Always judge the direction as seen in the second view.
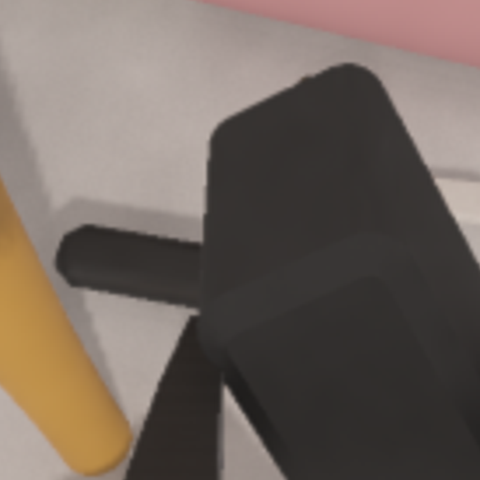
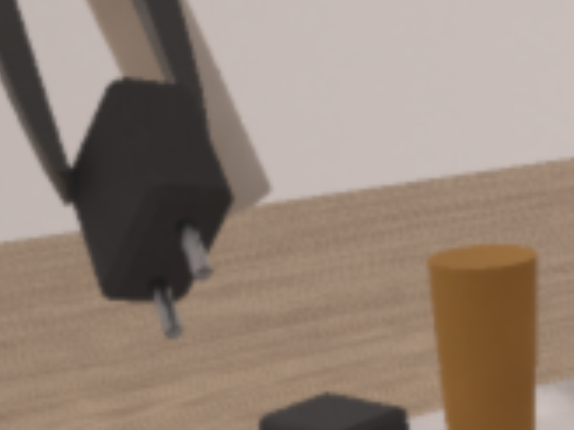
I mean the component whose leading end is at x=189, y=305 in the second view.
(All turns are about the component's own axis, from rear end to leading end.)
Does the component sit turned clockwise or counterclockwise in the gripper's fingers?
Clockwise
